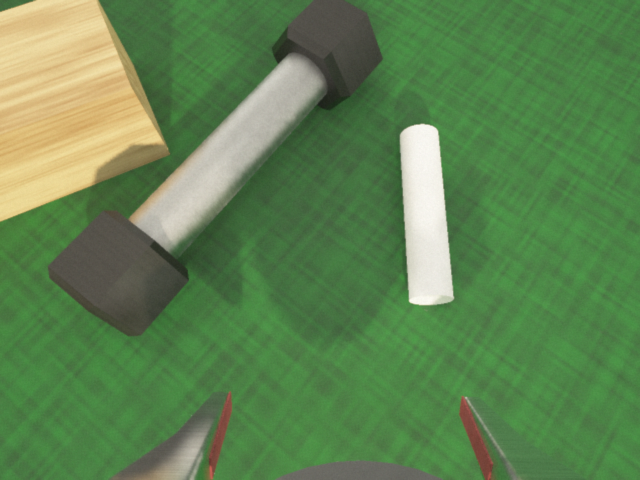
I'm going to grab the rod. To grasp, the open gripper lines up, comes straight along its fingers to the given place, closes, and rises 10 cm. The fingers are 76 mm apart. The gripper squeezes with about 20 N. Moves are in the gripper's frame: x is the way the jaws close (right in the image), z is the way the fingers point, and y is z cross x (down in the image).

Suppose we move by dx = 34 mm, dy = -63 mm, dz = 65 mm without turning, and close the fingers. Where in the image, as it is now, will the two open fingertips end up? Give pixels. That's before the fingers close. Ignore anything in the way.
(334, 175) and (514, 178)

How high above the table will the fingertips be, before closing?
16 mm

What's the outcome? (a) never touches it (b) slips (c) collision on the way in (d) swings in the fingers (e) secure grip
b
